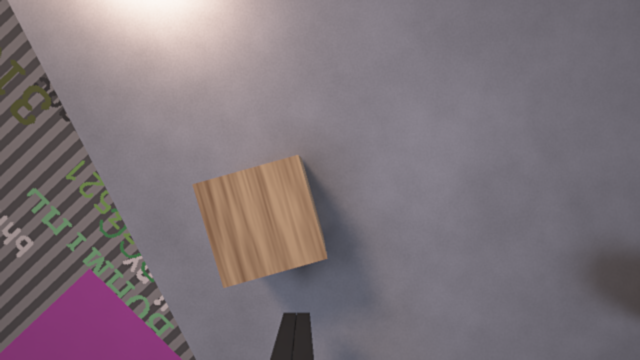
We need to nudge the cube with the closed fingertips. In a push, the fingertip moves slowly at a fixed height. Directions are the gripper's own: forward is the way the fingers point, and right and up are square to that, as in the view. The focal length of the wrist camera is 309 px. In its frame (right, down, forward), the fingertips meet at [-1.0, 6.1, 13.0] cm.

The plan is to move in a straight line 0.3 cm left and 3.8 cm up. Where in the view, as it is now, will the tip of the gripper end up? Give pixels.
[289, 234]

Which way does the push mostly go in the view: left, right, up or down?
up

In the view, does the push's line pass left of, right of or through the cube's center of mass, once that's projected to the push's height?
Right of it

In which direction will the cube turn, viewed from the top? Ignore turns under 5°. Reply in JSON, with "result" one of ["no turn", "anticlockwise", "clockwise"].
{"result": "anticlockwise"}

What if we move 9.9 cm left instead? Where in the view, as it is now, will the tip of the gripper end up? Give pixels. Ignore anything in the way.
[55, 324]
